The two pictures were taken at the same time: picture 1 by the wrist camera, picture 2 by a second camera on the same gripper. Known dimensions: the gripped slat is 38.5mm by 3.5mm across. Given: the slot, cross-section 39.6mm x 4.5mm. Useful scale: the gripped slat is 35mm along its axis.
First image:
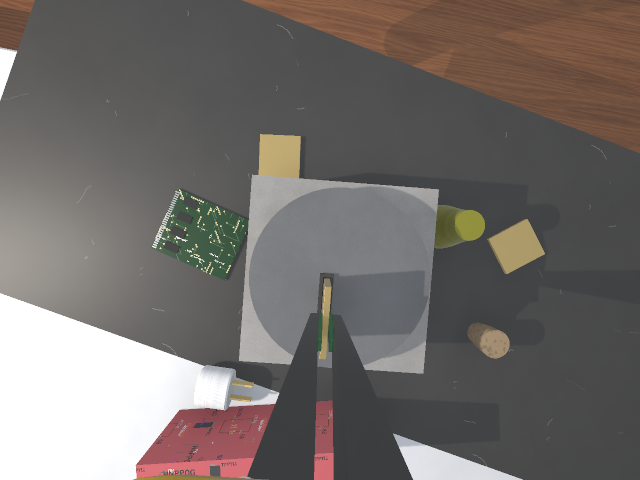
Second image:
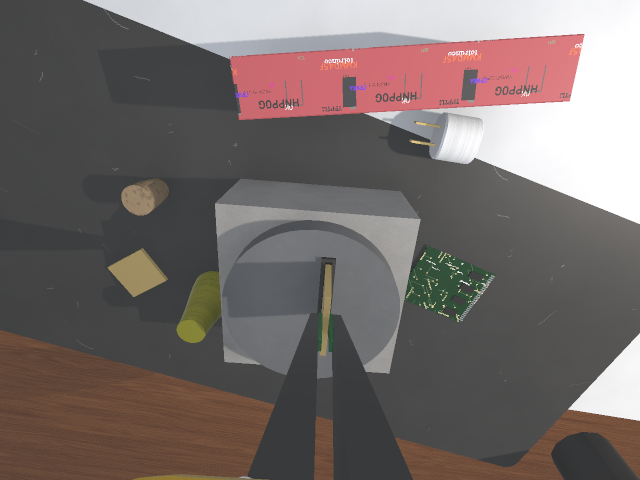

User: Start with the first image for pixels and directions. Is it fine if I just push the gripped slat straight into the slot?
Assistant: Yes. It's lined up and straight, so push it straight in.
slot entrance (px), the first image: [324, 308]
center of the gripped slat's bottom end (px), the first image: [324, 308]
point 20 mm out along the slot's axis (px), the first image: [324, 315]
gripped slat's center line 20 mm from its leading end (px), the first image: [325, 316]
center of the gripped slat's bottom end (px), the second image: [326, 291]
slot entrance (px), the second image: [326, 290]
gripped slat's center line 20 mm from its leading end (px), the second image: [325, 310]
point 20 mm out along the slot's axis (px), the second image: [325, 309]
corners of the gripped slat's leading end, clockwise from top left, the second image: [325, 264], [331, 264], [326, 316], [321, 316]
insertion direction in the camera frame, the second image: [0.02, -0.41, 0.91]
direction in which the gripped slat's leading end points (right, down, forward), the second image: [0.02, -0.41, 0.91]
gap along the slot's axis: 1.4 mm
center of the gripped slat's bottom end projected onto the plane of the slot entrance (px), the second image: [326, 290]
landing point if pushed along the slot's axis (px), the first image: [324, 308]
